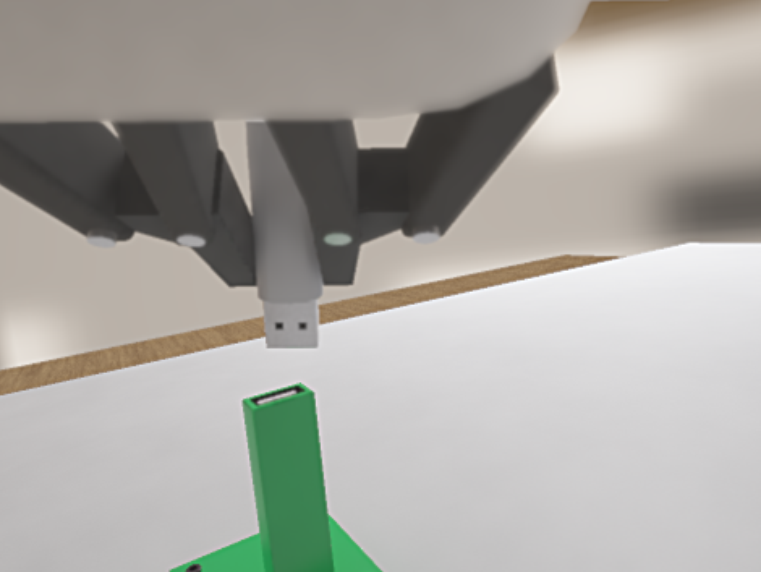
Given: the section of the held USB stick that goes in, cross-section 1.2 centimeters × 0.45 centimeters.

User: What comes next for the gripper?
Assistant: Tilt the held USB stick's back end 3° to the left and 9° further from the camera, pivoting on its tip. Twist it 30° anticlockwise, as seen from its back end. Shift the held USB stick 0.005 m to the left and 0.003 m further from the camera. Then slide it straight in.
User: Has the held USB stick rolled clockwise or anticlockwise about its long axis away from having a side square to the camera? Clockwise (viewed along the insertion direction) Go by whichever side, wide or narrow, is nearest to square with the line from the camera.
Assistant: Clockwise
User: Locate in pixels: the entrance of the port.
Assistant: (278, 395)
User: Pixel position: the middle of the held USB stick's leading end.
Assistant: (293, 344)
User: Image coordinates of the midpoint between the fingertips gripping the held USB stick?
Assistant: (291, 260)
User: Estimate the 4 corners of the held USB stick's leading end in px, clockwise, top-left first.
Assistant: (269, 340), (319, 339), (318, 348), (266, 349)
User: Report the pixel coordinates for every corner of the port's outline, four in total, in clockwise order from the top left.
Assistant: (248, 399), (298, 384), (306, 391), (256, 406)
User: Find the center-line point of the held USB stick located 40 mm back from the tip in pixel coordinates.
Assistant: (283, 172)
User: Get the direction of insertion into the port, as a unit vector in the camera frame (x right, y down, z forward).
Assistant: [0.09, 0.98, 0.17]
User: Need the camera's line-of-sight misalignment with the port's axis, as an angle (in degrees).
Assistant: 69°
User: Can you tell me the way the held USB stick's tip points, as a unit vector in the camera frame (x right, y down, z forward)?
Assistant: [0.01, 0.95, 0.31]
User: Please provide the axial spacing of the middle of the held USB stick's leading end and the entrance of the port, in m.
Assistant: 0.013 m
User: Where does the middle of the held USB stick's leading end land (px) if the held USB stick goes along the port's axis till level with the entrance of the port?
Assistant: (299, 396)
